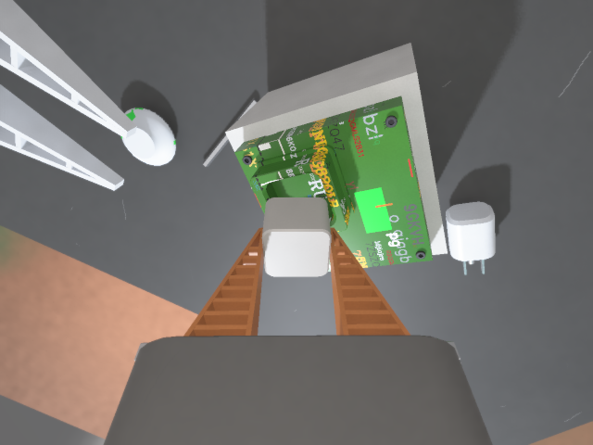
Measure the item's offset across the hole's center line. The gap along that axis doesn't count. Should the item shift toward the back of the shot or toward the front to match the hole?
Toward the front
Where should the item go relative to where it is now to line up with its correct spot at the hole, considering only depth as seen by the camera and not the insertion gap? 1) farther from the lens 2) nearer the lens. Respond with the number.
2
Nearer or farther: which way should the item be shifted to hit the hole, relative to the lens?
Nearer
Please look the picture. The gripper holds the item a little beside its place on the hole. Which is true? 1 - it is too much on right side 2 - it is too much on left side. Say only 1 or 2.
1
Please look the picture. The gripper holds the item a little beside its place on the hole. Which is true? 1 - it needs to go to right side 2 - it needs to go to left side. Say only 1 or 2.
2
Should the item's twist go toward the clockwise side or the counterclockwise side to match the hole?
counterclockwise
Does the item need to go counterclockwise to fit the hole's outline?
Yes
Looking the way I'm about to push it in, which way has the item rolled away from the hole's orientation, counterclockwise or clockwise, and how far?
Clockwise, 21°.
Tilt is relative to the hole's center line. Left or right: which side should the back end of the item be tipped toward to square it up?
Left
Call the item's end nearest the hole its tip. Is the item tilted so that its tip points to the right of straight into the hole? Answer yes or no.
no
